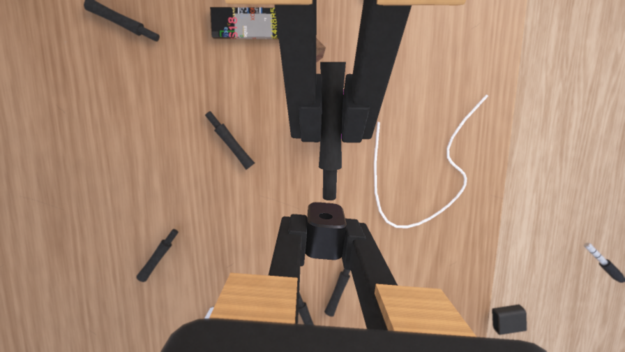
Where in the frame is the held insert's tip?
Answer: [329, 198]
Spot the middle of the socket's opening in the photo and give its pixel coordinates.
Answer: [325, 216]
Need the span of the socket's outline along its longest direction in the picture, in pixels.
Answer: 14
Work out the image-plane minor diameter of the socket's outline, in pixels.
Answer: 6
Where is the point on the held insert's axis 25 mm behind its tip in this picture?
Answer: [330, 146]
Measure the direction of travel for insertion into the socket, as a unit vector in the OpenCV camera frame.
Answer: [-0.09, 0.94, 0.32]
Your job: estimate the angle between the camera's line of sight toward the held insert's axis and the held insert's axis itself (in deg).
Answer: 67
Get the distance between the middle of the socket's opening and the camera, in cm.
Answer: 15.5 cm
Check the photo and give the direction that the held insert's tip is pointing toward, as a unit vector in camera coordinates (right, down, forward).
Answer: [-0.01, 0.95, 0.32]
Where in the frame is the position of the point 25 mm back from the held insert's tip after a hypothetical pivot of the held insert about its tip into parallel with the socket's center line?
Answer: [335, 147]
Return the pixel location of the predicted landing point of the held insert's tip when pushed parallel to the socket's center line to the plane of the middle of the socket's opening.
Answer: [327, 215]
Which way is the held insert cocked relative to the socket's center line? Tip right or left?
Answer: Right
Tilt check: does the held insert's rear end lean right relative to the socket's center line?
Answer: No
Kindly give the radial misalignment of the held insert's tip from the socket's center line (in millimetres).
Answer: 1
